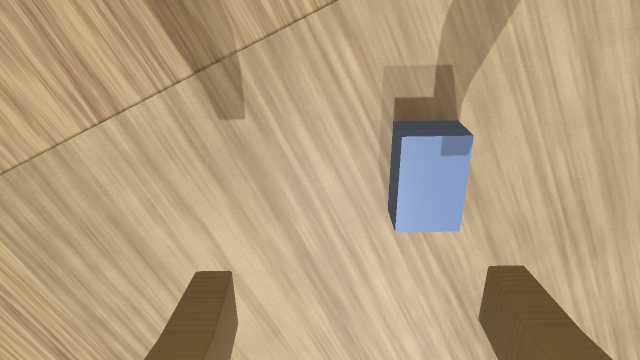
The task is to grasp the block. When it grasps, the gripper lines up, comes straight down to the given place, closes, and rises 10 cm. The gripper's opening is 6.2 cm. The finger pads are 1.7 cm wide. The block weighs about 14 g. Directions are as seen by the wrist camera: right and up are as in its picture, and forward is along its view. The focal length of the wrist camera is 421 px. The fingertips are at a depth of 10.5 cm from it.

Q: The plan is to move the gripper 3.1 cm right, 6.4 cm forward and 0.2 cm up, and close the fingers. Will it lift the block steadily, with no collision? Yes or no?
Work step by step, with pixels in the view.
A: Open fingertips: (343, 248) and (498, 246)
Their height above the table: 1.0 cm
Way in: clear.
Between the pads: nothing. They close 0.3 cm to the side of it.
Answer: No

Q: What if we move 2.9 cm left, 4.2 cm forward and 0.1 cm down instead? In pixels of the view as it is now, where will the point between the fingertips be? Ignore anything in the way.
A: (265, 266)

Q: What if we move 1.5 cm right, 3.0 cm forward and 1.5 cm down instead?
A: (398, 317)

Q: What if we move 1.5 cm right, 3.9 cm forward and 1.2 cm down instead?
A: (393, 300)

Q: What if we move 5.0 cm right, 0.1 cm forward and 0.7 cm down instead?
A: (556, 324)
